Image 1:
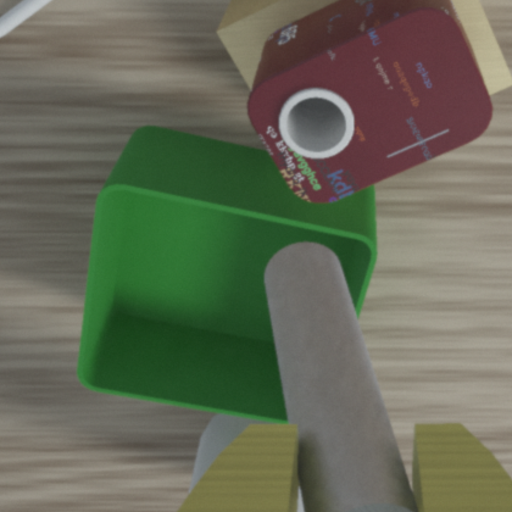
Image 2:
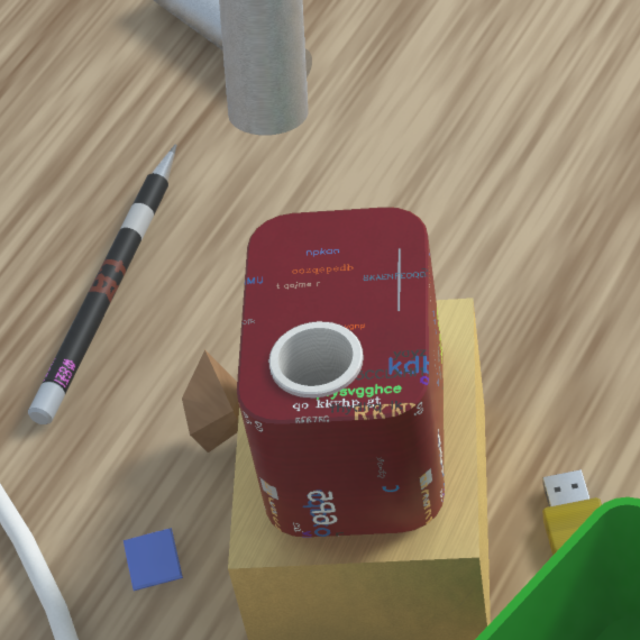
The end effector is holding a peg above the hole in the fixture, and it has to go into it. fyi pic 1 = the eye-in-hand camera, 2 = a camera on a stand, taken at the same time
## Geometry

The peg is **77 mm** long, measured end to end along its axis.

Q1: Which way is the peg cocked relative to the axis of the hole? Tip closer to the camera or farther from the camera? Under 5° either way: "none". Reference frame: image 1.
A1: none
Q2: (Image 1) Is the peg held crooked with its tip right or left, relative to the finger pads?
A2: Left
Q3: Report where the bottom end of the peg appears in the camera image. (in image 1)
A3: (303, 275)
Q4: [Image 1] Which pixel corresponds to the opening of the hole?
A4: (316, 125)
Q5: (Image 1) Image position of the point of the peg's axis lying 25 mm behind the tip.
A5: (319, 340)
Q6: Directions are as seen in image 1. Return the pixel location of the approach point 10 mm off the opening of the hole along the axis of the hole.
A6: (315, 138)
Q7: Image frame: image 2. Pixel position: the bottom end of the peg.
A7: (268, 112)
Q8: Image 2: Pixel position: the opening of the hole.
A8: (315, 356)
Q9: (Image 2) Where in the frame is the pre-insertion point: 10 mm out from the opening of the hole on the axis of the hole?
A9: (310, 331)
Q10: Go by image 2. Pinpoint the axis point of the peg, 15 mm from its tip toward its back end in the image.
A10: (264, 55)
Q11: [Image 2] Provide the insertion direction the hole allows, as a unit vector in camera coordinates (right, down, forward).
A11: [0.12, 0.64, 0.75]
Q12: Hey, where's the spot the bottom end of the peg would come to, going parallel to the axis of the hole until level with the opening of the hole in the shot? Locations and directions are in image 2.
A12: (316, 355)
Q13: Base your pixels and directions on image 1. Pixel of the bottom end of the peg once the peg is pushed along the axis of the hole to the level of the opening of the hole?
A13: (317, 125)
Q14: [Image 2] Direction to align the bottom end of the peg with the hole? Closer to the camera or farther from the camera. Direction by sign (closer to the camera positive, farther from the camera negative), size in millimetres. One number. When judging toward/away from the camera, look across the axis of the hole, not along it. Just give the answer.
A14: 0.3
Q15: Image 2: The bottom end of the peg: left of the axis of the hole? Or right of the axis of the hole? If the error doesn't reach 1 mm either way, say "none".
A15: none
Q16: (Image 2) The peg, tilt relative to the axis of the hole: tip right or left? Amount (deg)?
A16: 6° left
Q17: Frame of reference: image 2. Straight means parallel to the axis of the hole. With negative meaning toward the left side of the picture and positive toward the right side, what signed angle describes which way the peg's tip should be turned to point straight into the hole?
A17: +6°
